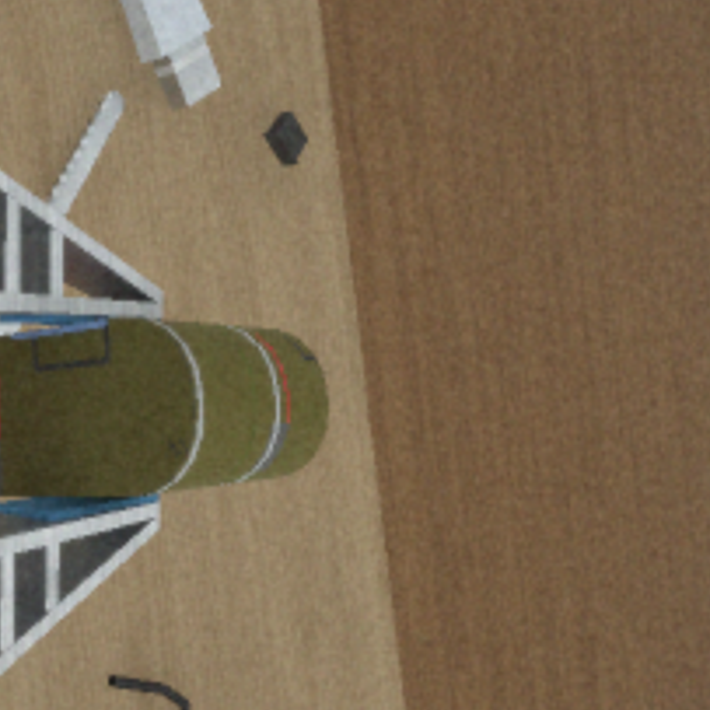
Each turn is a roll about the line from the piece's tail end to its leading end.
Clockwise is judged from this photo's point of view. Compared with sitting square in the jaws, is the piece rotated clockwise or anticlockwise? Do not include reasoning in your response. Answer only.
Anticlockwise
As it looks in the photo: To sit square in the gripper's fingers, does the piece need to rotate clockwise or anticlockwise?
Clockwise
